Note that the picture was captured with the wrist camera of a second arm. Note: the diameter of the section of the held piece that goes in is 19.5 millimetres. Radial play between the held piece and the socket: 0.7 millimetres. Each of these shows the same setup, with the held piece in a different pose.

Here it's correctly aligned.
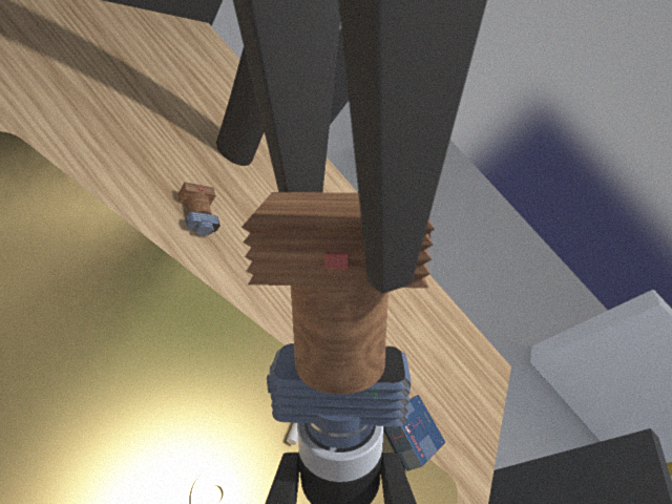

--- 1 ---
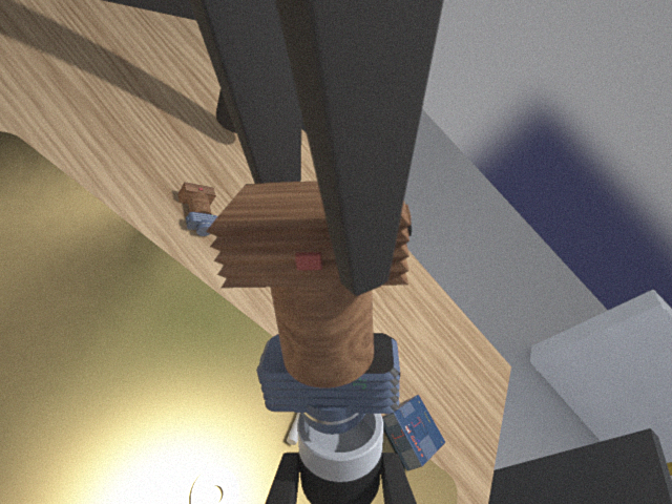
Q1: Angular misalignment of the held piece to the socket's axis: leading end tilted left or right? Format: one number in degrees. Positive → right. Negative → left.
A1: 3
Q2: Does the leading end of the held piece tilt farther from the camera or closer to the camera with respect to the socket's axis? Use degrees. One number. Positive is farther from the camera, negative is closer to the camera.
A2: 6
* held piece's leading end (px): (334, 405)
